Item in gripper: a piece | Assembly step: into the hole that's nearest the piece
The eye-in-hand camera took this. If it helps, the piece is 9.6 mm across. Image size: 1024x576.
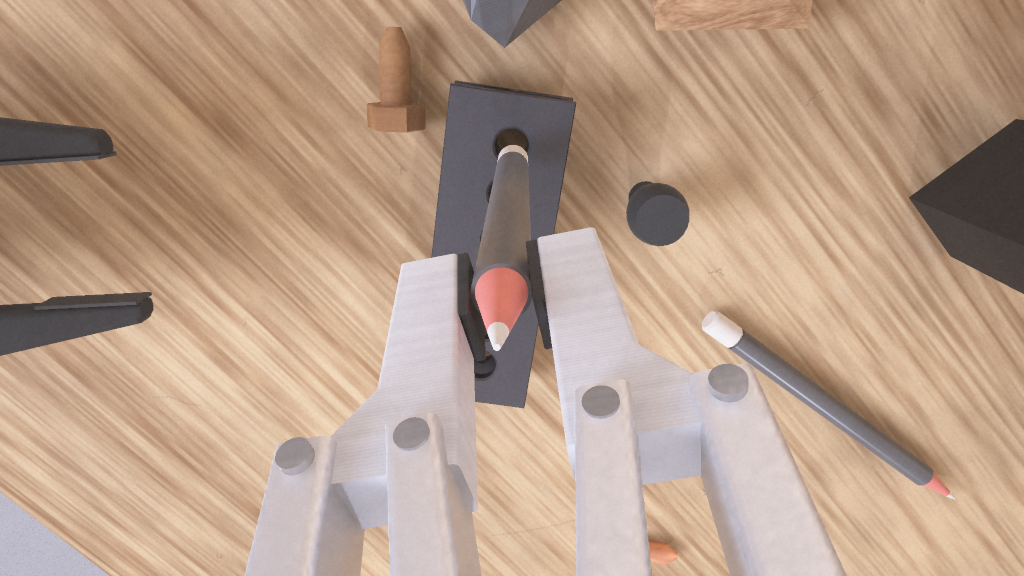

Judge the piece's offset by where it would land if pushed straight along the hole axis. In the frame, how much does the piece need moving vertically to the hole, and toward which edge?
2.9 mm, toward the top edge
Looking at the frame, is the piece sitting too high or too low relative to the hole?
Too low
